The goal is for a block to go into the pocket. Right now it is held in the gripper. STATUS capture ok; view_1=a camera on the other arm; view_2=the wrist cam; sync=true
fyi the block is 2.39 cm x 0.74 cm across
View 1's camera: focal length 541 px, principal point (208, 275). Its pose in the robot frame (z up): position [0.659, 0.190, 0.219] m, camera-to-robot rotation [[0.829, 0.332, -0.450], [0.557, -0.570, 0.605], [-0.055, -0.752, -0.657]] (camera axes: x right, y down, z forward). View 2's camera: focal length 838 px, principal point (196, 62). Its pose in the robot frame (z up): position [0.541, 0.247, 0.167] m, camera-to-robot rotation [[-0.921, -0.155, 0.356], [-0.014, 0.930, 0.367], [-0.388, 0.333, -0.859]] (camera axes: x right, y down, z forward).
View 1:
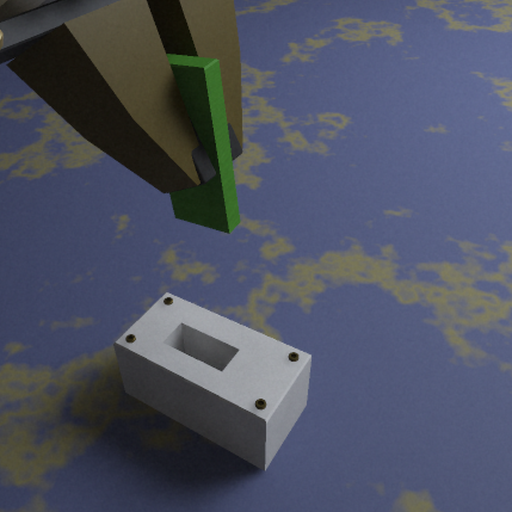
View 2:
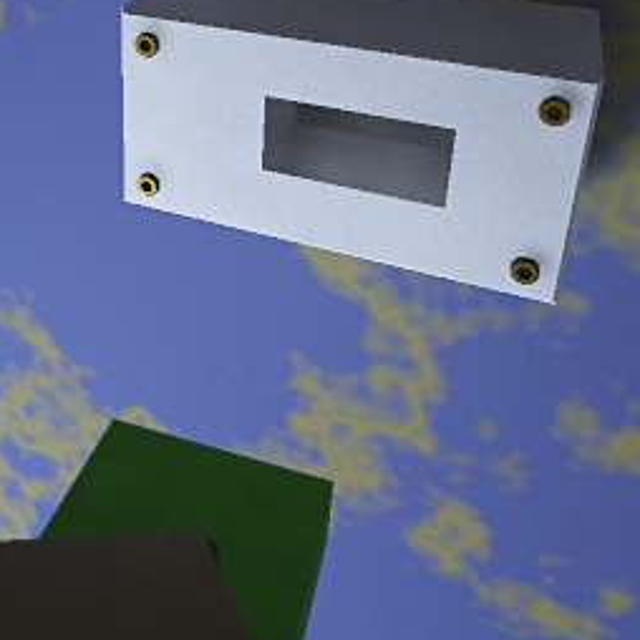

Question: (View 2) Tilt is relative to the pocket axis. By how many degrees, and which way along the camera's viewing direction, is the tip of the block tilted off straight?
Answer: 4.8° away from the camera

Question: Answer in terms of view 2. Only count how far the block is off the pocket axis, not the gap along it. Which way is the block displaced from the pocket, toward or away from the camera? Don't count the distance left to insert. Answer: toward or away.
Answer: away

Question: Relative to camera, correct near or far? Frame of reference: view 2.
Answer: Near
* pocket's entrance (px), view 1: (200, 345)
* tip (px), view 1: (207, 221)
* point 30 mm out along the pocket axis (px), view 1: (195, 294)
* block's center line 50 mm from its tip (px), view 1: (183, 88)
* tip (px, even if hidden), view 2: (218, 473)
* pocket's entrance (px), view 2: (353, 150)
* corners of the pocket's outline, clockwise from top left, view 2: (265, 95), (456, 129), (445, 208), (261, 169)
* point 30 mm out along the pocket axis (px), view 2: (300, 249)
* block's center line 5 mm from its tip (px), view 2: (203, 509)
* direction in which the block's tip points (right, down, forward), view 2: [0.33, -0.28, 0.90]
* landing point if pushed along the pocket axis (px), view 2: (347, 208)
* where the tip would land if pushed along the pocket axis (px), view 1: (214, 330)
